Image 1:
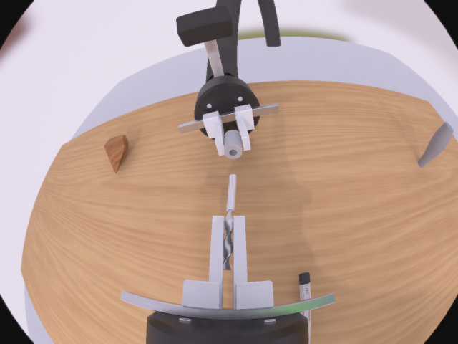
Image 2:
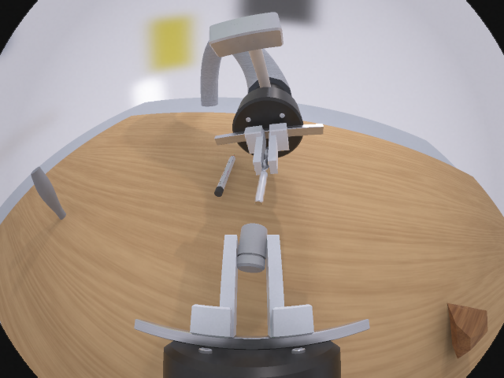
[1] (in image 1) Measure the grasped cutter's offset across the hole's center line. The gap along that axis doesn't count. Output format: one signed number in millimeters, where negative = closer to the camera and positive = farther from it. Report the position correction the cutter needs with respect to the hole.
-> -4

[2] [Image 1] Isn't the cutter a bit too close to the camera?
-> No

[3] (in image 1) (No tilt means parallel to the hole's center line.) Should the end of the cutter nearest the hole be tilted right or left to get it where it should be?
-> left

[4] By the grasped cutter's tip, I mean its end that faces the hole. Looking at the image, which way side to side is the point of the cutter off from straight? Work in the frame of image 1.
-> Right
